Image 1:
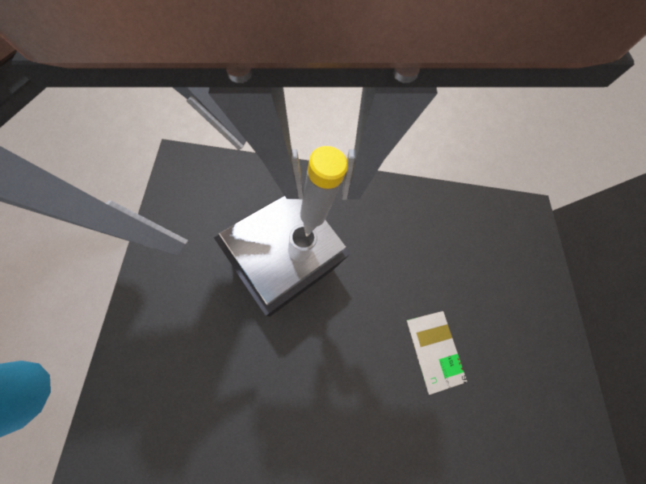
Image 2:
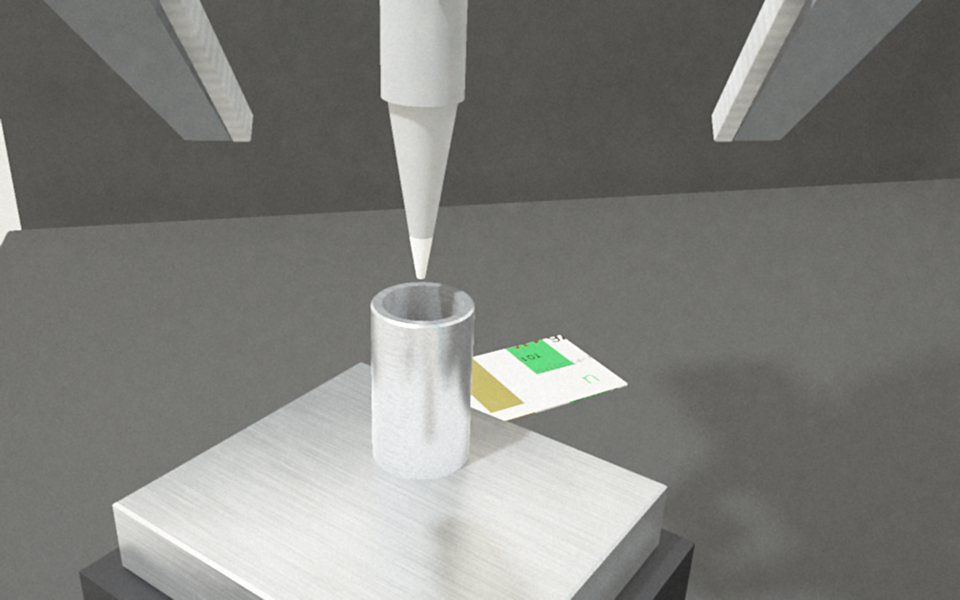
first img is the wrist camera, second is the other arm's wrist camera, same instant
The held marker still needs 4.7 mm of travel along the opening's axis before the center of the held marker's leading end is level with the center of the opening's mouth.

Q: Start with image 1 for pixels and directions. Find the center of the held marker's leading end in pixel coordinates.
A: [306, 235]

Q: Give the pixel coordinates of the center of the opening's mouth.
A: [303, 237]

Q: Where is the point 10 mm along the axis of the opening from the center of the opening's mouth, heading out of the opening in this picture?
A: [304, 232]

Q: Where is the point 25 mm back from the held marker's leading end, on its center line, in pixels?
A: [310, 222]

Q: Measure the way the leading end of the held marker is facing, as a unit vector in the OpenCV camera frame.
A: [-0.16, 0.30, 0.94]

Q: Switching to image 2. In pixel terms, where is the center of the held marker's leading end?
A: [420, 277]

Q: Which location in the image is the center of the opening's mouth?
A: [423, 302]

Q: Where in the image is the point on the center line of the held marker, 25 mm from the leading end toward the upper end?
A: [422, 156]

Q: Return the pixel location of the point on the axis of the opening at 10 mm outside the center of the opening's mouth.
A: [423, 256]

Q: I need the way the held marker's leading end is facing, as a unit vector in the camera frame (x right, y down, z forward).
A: [-0.04, 0.90, 0.43]

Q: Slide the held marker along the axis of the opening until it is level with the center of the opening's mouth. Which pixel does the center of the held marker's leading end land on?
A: [420, 298]

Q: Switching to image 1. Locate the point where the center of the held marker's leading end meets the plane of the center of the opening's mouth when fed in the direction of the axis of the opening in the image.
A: [306, 237]

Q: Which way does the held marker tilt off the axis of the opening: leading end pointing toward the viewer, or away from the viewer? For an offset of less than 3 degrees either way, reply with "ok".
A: ok

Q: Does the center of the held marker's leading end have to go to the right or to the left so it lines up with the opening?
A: left

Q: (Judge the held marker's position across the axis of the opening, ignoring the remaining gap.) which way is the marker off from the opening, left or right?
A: right

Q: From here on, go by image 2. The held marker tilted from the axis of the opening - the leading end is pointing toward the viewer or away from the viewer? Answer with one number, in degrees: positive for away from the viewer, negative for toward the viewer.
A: 0
